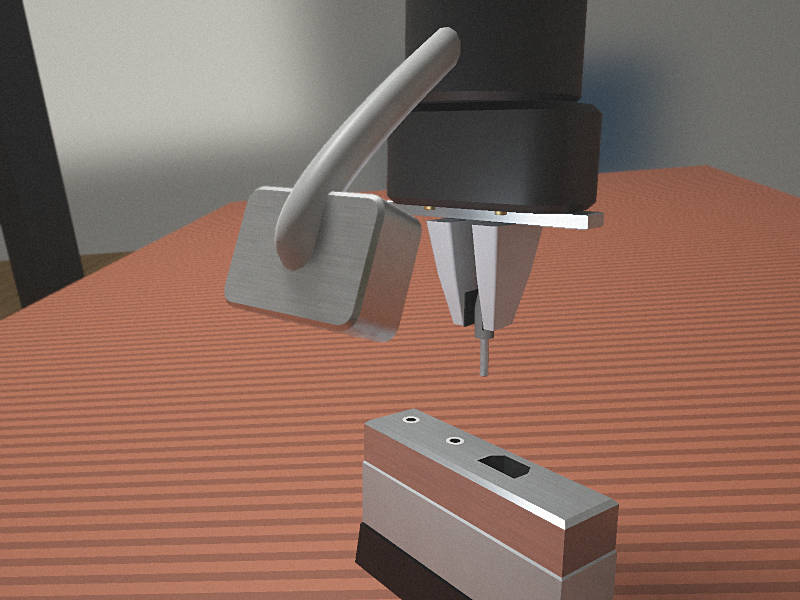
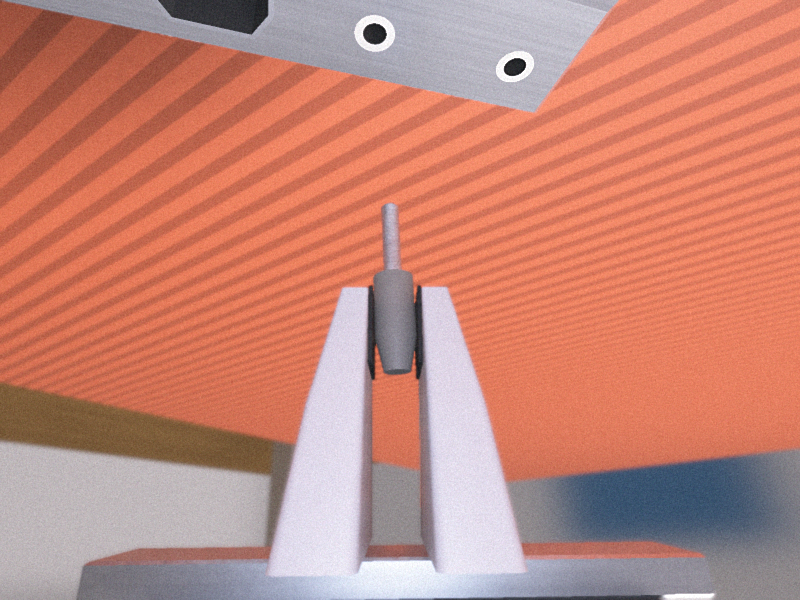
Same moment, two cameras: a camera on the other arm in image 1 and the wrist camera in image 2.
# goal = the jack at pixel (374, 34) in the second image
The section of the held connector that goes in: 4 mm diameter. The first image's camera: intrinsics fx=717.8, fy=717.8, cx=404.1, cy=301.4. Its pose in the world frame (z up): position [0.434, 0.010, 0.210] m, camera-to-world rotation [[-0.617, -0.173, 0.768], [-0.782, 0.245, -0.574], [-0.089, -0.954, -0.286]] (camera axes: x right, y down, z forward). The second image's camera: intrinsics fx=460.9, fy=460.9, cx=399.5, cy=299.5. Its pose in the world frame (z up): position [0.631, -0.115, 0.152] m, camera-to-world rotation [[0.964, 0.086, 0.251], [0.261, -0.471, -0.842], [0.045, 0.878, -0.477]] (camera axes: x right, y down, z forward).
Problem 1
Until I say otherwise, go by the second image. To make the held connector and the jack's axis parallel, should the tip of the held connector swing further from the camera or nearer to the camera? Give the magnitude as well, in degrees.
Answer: 0°

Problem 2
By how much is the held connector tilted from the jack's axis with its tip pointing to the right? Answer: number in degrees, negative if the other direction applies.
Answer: -2

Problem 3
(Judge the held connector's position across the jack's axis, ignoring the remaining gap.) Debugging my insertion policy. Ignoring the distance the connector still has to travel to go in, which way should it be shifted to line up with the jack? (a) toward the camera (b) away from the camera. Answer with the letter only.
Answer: a

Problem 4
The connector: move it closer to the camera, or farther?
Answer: Closer
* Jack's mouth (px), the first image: (455, 440)
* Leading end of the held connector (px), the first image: (484, 376)
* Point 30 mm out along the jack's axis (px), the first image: (457, 373)
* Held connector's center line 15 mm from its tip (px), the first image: (484, 343)
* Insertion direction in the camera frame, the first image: [-0.01, 0.98, 0.21]
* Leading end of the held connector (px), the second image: (389, 206)
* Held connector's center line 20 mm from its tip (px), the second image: (393, 286)
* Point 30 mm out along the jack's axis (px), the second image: (373, 162)
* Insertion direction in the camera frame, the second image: [-0.01, -0.93, 0.36]
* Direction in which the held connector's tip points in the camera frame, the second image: [-0.05, -0.93, 0.36]
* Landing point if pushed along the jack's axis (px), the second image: (389, 131)
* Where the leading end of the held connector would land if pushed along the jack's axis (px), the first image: (482, 421)

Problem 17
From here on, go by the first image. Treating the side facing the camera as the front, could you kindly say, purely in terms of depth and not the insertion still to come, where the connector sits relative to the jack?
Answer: Behind it

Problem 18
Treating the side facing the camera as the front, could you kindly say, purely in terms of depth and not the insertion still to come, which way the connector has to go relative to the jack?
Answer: Toward the front

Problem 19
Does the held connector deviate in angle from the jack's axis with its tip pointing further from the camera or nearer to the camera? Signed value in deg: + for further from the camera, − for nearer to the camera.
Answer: -1
